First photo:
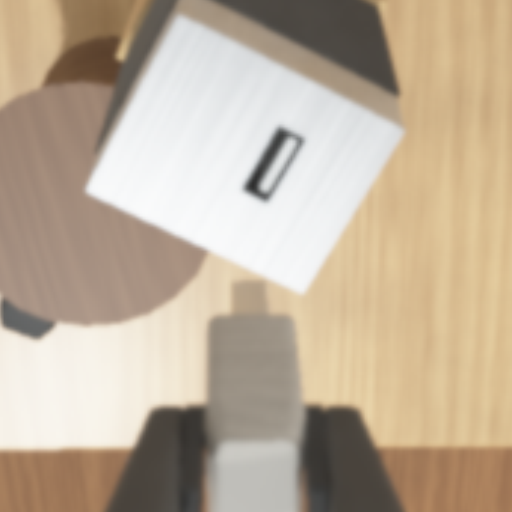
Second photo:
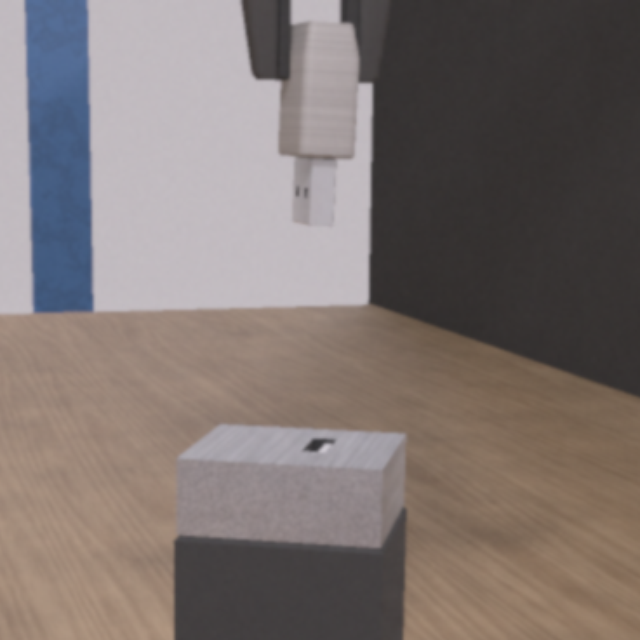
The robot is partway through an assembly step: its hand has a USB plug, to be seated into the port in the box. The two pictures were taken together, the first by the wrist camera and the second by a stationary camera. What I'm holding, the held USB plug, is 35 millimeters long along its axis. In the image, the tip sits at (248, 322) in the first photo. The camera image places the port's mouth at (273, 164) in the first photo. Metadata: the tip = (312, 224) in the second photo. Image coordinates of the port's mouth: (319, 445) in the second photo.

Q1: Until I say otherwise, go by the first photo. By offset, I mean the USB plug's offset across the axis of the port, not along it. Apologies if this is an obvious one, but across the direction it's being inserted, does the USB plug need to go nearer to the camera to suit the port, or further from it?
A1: nearer

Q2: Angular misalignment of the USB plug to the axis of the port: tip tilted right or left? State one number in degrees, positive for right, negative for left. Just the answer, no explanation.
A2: -2

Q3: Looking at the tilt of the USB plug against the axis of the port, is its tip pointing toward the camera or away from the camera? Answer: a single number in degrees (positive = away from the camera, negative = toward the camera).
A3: 0

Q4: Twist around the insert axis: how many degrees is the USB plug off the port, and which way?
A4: 28°, counterclockwise
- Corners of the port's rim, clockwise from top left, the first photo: (278, 124), (307, 138), (267, 204), (239, 190)
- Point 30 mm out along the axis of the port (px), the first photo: (272, 254)
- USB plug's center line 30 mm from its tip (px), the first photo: (255, 463)
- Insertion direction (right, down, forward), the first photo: [-0.02, -0.56, 0.83]
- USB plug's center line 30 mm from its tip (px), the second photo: (320, 55)
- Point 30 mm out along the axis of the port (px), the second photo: (321, 288)
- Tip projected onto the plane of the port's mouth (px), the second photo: (309, 449)
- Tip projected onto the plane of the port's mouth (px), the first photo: (253, 183)

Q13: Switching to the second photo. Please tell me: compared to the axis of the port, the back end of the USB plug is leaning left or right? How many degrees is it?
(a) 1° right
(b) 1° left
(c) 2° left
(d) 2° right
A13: d

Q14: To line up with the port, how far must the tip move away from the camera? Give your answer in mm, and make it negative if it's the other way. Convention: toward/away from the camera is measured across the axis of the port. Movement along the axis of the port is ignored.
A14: 3.9
